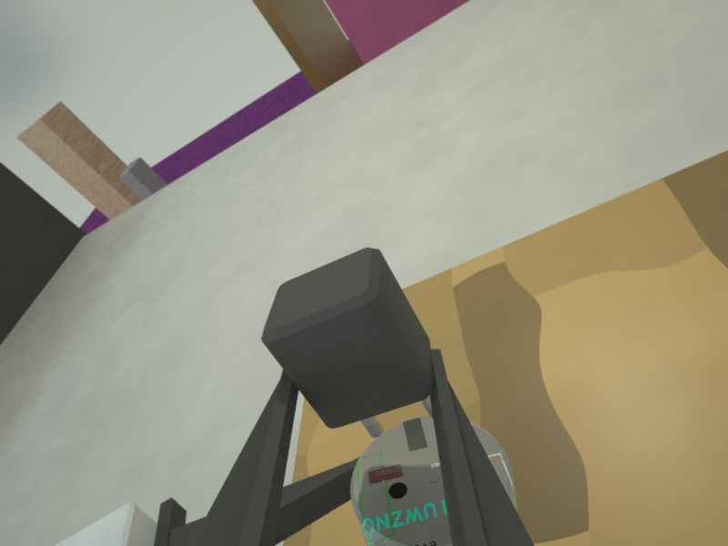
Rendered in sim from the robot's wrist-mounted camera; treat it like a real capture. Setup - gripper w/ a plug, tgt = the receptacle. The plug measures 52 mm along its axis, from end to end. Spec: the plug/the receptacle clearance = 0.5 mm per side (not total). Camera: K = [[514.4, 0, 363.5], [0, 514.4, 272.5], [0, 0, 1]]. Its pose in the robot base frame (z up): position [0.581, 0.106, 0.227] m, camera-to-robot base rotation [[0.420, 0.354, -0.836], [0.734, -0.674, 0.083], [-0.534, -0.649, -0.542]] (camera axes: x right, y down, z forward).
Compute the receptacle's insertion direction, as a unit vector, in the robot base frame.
[0.00, -0.37, -0.93]

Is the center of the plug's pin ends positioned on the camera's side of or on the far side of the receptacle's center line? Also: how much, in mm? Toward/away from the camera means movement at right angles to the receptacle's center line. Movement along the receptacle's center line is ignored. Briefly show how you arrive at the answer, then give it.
Tip at x=406, y=423, receptacle at x=430, y=482
Gap along the axis ≈ 13.0 mm
Pushed straight in, it lands at x=414, y=454
Its miss has a component of 31.4 px away from the camera
Scale that way ≈ 2.81 px/mm
Offset = 31.4 / 2.81 = 11.2 mm
Answer: Far side, 11.2 mm

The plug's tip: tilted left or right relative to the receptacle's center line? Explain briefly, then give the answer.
Tip at x=406, y=423
50 mm back along its center line: x=322, y=293
If it were straight, that would be at x=368, y=277
The difference has a component of 49.1 px left
At about 4.06 px/mm, that's 49.1 / 4.06 = 12.1 mm
Its tail end leans asin(12.1 / 50) = 14° that way, so its tip points right
Answer: Right

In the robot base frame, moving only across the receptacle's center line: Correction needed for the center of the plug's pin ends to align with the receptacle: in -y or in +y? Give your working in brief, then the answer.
Move right ≈ 2.4 mm, along [0.33, 0.88, -0.35]
Move away from the camera ≈ -11.2 mm, along [-0.94, 0.31, -0.12]
y: 2.4 × 0.88 + -11.2 × 0.31 = -1.4 mm
Answer: -y

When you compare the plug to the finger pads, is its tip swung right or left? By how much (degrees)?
Right, 27°

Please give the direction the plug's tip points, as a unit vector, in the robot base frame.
[0.10, -0.15, -0.98]

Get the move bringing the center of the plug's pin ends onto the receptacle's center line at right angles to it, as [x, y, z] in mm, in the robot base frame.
[11.3, -1.4, 0.6]

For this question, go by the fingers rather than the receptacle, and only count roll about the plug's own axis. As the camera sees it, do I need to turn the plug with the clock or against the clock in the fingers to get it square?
against

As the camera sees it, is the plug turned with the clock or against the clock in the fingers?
with

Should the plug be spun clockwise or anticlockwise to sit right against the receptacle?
anticlockwise
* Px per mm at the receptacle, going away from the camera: 3.0
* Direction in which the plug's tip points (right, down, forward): [0.45, 0.77, 0.44]
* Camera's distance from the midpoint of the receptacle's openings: 15.8 cm
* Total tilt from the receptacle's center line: 14°
